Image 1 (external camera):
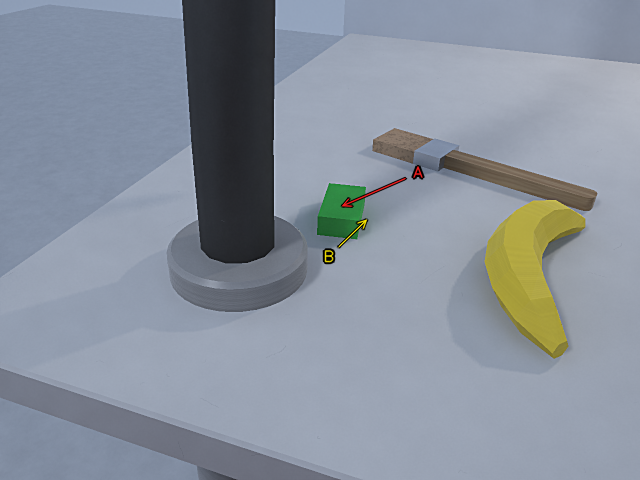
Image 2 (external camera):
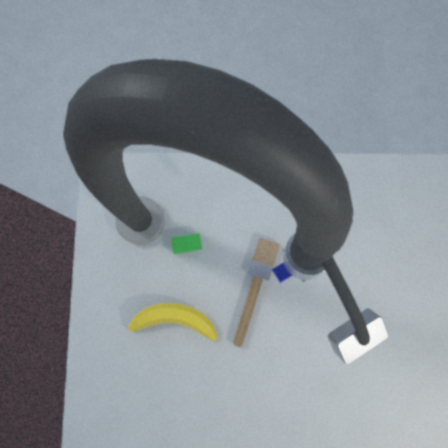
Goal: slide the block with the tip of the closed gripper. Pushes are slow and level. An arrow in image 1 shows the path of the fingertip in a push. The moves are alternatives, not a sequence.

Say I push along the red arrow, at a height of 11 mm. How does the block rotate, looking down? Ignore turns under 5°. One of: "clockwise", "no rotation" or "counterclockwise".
counterclockwise

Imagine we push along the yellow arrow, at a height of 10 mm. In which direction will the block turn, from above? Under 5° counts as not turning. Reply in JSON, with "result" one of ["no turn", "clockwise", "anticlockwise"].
{"result": "anticlockwise"}
